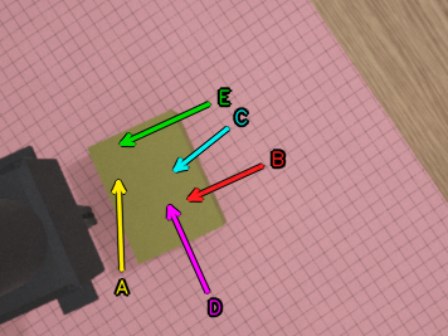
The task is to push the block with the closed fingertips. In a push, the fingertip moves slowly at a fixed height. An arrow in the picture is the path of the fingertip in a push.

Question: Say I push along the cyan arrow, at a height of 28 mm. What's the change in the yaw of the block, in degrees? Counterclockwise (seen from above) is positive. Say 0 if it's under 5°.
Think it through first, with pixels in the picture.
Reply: The push goes from (227, 128) to (175, 169).
In the picture, it goes mostly left.
The center of mass is at (159, 185).
The push's line passes through the center of mass.
Pushing left, through the center of mass, slides it with almost no turn.
Answer: 0
